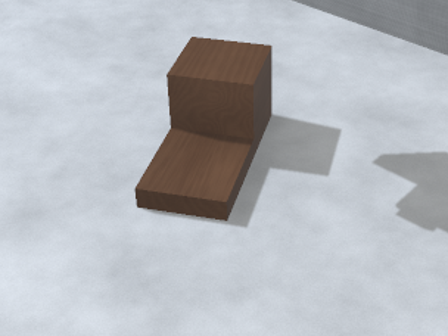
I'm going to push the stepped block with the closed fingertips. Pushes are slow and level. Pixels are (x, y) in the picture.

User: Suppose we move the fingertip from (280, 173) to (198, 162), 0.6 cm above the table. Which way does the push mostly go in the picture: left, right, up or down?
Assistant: left

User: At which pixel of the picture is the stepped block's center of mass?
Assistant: (216, 113)

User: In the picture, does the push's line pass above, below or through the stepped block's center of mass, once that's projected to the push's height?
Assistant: Below it

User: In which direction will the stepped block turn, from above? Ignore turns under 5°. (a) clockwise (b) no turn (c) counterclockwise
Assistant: a
